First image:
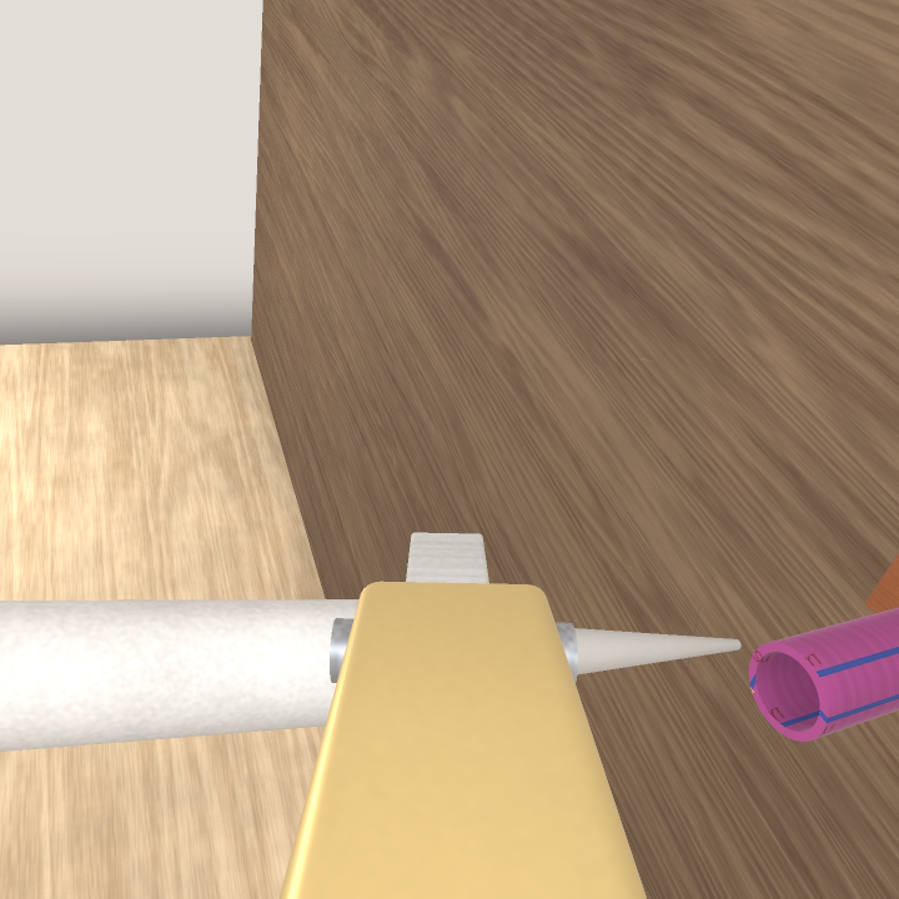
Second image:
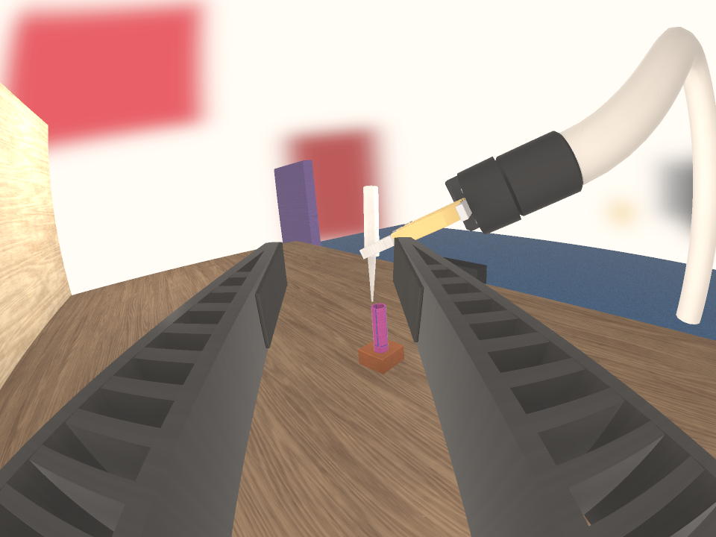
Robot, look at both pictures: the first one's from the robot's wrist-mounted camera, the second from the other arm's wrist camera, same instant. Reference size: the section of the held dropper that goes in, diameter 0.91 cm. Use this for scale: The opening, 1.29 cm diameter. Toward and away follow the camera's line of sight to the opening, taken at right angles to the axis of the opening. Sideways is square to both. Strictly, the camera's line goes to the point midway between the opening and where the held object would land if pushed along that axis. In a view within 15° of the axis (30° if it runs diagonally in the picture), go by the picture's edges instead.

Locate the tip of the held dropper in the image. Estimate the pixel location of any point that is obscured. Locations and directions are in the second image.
(372, 301)

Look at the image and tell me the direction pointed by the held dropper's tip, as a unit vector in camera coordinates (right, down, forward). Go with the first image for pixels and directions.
[0.90, 0.09, 0.42]

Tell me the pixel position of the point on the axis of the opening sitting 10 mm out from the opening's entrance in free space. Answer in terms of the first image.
(740, 705)

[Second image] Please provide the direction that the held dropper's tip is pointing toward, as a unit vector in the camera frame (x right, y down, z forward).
[0.02, 1.00, 0.09]

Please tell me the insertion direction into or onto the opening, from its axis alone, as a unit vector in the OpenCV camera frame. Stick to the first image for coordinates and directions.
[0.92, -0.10, 0.39]

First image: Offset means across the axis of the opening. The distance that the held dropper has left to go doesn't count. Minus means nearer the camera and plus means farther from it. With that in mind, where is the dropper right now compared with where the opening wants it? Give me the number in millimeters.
+3.5 mm

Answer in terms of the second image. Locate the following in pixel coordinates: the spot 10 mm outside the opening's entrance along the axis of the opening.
(377, 297)

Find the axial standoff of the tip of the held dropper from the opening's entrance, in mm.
2.9 mm

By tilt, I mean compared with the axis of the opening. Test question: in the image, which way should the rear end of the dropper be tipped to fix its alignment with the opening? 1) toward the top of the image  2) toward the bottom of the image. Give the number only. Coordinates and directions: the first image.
2

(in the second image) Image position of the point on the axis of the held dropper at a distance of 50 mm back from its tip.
(371, 255)

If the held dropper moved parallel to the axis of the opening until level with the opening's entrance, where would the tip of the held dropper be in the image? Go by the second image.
(372, 303)

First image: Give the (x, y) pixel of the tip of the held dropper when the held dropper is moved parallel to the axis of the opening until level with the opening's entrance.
(749, 641)

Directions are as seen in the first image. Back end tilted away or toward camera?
toward

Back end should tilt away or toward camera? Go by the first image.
away

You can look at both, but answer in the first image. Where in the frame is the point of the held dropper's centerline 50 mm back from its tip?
(484, 654)

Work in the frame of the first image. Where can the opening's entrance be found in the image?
(786, 691)

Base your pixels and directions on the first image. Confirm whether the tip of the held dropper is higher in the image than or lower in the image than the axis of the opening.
Higher

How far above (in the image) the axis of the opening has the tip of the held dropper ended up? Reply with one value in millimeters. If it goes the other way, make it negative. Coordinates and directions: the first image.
+9.2

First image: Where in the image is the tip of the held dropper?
(736, 644)

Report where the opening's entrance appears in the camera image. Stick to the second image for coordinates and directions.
(378, 306)
